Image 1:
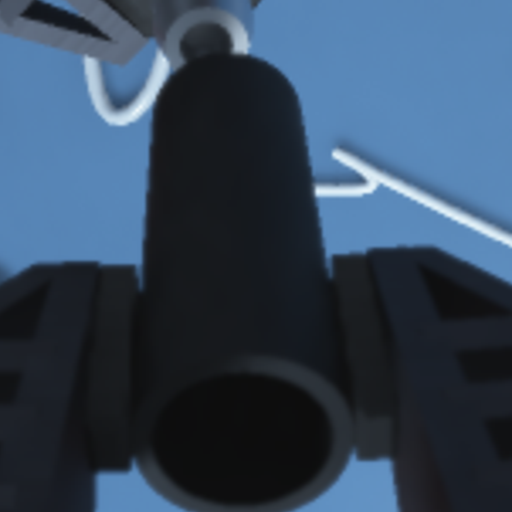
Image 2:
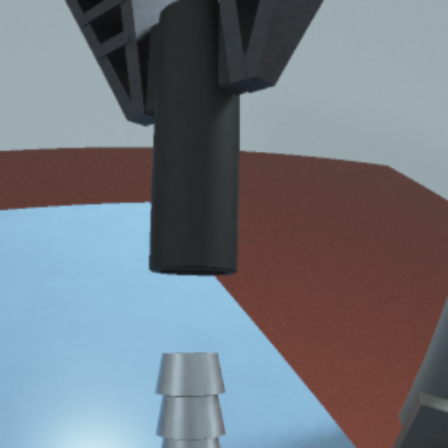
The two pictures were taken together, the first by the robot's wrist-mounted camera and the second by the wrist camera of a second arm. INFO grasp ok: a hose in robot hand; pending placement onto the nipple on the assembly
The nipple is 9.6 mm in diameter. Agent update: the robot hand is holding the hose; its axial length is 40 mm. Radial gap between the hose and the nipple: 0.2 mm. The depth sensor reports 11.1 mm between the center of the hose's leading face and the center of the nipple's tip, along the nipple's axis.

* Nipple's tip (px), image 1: (206, 46)
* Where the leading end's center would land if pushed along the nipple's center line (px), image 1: (218, 63)
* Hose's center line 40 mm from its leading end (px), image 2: (199, 19)
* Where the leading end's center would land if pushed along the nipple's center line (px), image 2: (193, 352)
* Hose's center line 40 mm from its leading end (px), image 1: (242, 441)
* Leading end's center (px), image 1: (227, 118)
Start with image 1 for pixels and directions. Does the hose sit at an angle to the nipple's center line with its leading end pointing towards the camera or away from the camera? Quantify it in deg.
Away, 0.4°
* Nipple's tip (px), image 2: (189, 352)
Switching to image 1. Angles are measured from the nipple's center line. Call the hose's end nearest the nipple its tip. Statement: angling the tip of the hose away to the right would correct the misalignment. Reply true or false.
false
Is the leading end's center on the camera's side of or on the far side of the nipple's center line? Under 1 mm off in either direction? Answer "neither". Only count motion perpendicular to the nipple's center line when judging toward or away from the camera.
Far side
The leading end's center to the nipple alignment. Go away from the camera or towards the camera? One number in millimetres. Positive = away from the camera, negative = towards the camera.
-2
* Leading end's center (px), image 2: (193, 272)
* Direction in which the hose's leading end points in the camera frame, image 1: [-0.04, -0.33, 0.94]
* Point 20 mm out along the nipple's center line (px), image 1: (221, 151)
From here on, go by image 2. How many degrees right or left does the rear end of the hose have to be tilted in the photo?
2.0° left.
